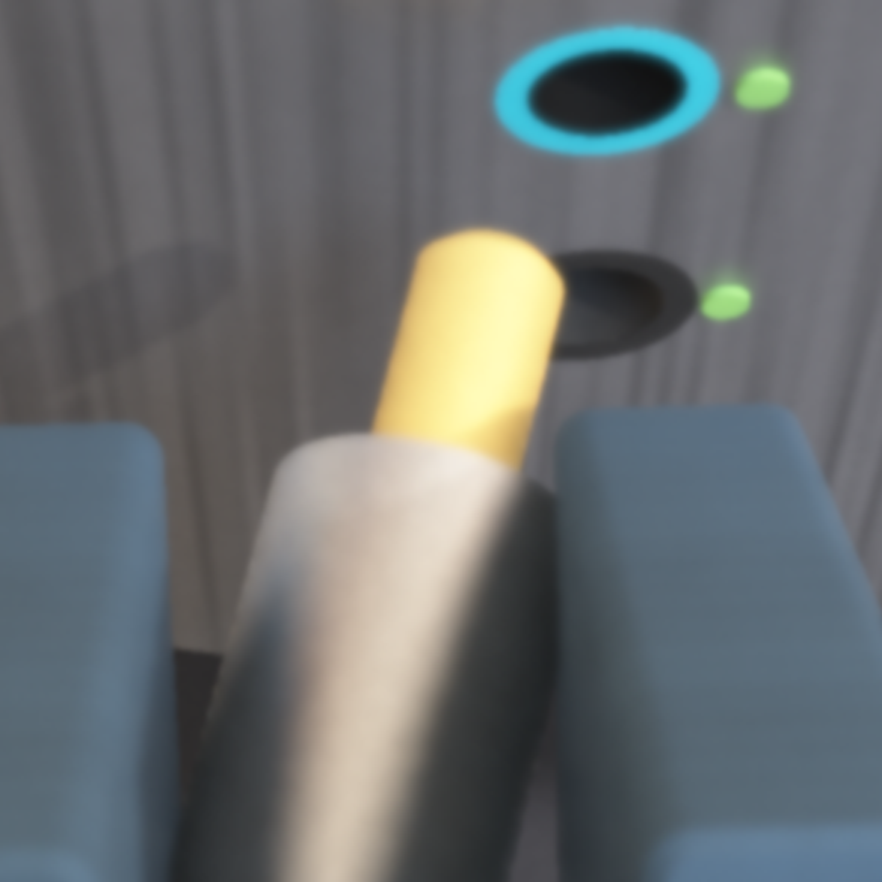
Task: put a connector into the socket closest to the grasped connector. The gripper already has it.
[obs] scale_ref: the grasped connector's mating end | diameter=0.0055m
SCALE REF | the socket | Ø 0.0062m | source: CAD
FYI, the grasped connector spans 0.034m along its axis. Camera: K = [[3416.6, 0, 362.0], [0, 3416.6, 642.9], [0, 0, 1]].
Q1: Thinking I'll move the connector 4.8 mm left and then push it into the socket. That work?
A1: Not yet. That move goes the wrong way. Swing the connector's tail end 16° right and 2° farther from the camera, pivoting on its tip. Shift the connector 4.8 mm right. Then guide it straight in.
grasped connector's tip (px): [494, 259]
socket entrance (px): [607, 93]
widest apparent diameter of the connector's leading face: 103 px
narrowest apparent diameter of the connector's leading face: 53 px
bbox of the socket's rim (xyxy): [526, 47, 688, 137]
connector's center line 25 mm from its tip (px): [339, 872]
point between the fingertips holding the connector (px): [366, 723]
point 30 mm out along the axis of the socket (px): [681, 829]
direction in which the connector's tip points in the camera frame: [0.23, -0.88, 0.41]
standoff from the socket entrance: 7.0 mm
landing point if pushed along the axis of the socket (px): [481, 98]
